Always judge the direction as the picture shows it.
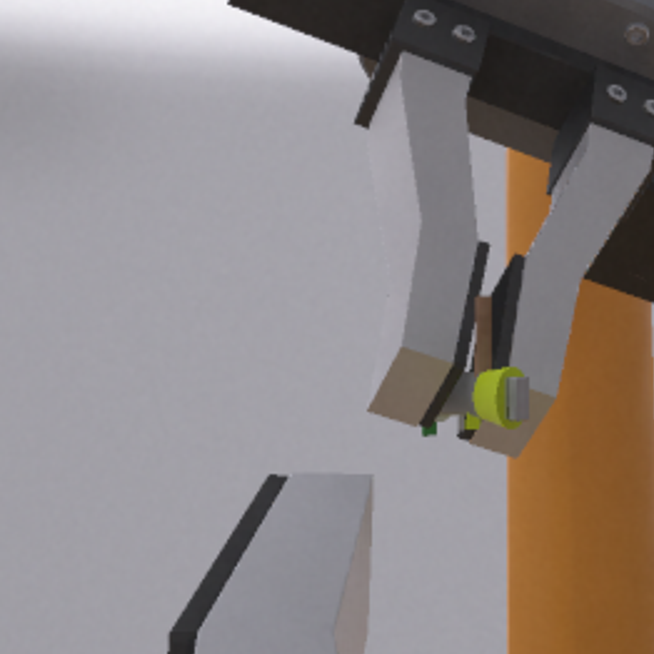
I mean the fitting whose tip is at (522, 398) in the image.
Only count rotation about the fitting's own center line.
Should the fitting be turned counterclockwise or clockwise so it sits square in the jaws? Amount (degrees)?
Clockwise, 19°
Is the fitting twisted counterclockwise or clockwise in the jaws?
Counterclockwise
